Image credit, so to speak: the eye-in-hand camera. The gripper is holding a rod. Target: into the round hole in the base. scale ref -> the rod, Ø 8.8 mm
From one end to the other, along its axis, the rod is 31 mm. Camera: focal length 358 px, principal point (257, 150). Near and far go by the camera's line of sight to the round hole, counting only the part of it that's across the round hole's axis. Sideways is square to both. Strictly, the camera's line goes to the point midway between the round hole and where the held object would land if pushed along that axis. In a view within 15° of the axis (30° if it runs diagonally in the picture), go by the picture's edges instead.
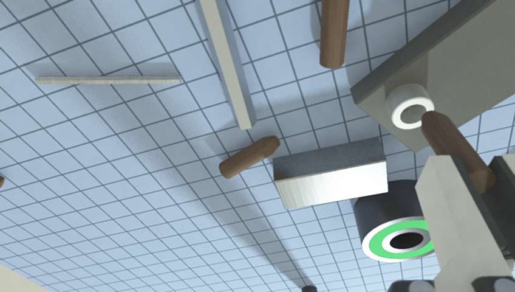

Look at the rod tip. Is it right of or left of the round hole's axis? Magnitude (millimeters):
4.1 mm right
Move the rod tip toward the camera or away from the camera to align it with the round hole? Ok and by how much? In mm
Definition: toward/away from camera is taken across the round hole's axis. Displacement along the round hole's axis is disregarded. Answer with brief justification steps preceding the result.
Leading end at (429, 117), round hole at (413, 114)
Gap along the axis ≈ 11.0 mm
Pushed straight in, it lands at (418, 96)
Its miss has a component of 14.0 px toward the camera
Scale that way ≈ 2.06 px/mm
Offset = 14.0 / 2.06 = 6.8 mm
=> 6.8 mm away
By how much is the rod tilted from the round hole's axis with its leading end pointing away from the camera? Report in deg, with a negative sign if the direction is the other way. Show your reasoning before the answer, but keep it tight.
Leading end at (429, 117)
30 mm back along its center line: (474, 180)
If it were straight, that would be at (468, 191)
The difference has a component of 7.3 px toward the camera
At about 2.18 px/mm, that's 7.3 / 2.18 = 3.3 mm
Its rear end leans asin(3.3 / 30) = 6° that way, so its leading end points away from the camera
=> 6
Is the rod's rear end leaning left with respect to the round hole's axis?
no
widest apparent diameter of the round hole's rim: 28 px
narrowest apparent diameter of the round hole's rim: 18 px
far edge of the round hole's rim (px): (417, 122)
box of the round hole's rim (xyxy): [399, 104, 426, 124]
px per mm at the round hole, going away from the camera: 2.0
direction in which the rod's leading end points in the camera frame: [0.00, -0.61, 0.79]
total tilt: 8 degrees
